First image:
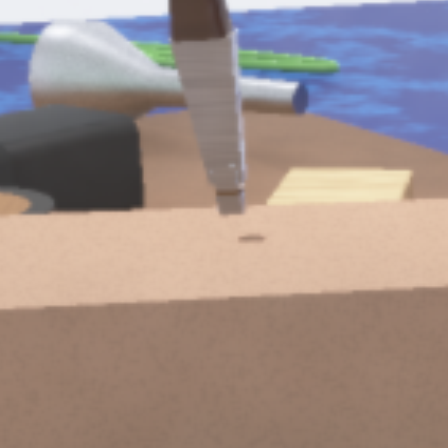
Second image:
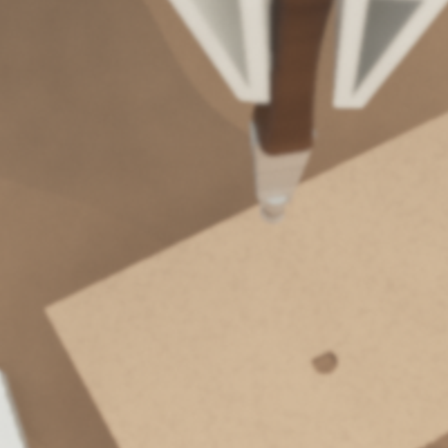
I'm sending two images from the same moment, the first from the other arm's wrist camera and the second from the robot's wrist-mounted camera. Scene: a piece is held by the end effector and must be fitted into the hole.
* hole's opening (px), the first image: (251, 239)
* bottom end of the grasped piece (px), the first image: (233, 212)
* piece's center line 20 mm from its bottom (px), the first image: (211, 85)
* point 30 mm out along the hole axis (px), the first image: (240, 65)
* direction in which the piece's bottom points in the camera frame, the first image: [0.07, 0.90, 0.42]
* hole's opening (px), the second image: (324, 361)
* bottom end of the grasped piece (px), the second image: (272, 213)
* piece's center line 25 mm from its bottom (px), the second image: (281, 138)
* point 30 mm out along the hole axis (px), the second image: (335, 323)
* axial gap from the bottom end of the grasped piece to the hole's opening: 11.6 mm
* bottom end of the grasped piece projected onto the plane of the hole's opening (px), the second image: (272, 235)
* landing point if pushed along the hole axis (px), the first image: (237, 284)

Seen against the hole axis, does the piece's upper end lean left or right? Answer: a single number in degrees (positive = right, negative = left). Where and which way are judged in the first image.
-5

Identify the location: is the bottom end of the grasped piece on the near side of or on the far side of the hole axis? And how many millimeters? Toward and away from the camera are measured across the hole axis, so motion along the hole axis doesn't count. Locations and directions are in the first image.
near side, 25.7 mm

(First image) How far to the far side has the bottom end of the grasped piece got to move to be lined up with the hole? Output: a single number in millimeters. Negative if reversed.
25.7

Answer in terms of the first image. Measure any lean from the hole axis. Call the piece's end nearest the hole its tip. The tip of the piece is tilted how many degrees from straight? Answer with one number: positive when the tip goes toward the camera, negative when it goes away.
-2°

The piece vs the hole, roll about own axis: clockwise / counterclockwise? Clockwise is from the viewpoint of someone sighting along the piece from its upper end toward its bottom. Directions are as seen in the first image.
clockwise

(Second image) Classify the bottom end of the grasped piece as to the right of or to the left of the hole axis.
left

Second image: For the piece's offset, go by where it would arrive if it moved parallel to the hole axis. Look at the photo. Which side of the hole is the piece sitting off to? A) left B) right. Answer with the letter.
A
